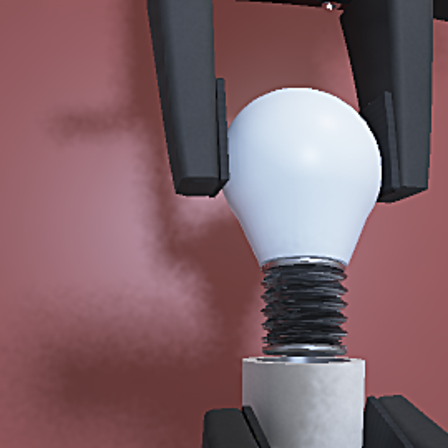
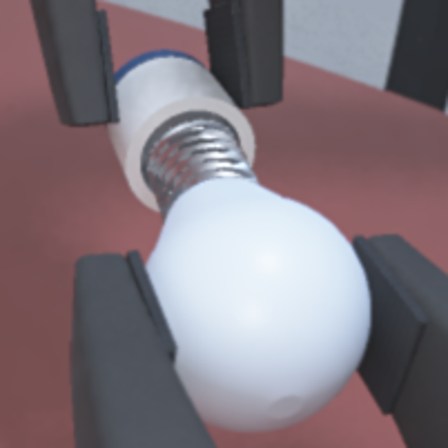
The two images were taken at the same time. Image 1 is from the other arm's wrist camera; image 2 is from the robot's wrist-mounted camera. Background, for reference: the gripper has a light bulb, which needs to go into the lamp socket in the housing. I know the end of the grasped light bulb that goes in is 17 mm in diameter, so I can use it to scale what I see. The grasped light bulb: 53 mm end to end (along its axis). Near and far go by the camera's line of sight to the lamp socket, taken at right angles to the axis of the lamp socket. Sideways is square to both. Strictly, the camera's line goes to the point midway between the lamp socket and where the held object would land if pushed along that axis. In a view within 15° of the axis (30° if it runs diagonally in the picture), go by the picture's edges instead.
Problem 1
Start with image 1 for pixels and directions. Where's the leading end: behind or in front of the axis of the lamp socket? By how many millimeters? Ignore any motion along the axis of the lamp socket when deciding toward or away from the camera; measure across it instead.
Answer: 0.5 mm in front
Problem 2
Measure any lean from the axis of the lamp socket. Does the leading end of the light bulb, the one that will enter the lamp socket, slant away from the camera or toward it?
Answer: toward
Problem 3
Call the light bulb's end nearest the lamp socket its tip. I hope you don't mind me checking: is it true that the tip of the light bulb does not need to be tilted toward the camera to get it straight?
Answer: Yes
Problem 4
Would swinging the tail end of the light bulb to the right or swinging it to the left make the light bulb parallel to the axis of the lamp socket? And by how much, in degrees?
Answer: 0 deg
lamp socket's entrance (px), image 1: (303, 359)
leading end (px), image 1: (304, 354)
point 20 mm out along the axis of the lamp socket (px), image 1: (302, 254)
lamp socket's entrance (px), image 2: (191, 158)
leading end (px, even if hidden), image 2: (193, 158)
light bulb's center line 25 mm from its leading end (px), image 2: (231, 256)
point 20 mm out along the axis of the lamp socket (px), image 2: (227, 221)
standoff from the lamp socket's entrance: 1.1 mm
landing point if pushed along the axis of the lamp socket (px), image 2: (191, 155)
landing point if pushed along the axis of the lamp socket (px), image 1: (304, 359)
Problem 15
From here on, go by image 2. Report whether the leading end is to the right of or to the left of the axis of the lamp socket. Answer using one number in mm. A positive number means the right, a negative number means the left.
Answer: 0.3
